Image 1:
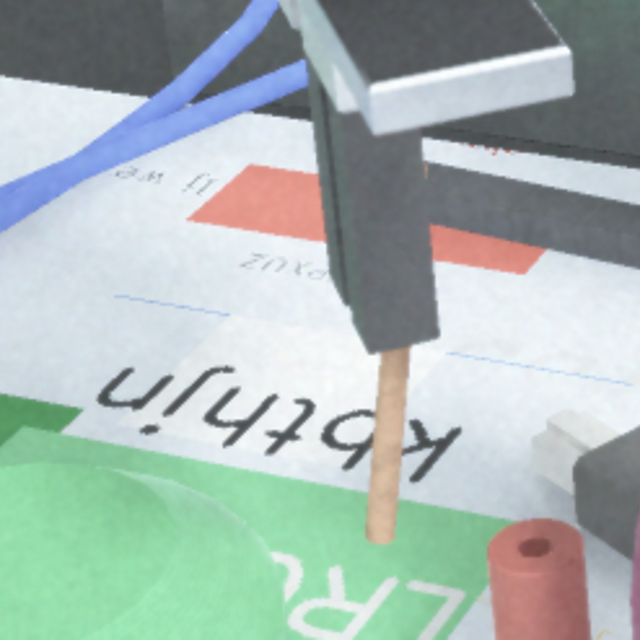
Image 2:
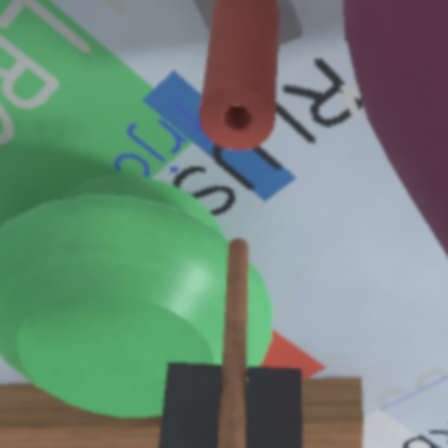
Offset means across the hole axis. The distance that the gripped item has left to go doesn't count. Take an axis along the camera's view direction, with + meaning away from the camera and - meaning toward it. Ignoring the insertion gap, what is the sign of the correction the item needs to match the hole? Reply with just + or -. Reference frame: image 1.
+
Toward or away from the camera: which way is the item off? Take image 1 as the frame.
Toward the camera
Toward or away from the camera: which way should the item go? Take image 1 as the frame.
Away from the camera
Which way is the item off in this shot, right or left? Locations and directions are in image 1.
It's off to the left.
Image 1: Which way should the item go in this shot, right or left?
It should go right.
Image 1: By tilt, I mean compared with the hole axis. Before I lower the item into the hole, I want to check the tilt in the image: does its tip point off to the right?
No
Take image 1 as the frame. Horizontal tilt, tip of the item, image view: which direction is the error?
Left
